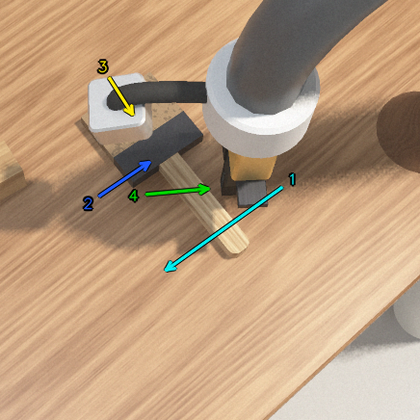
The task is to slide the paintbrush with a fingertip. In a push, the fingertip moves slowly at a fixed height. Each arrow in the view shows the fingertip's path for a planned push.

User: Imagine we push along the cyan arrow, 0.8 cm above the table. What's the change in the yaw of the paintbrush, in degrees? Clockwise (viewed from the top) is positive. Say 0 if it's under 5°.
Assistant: 38
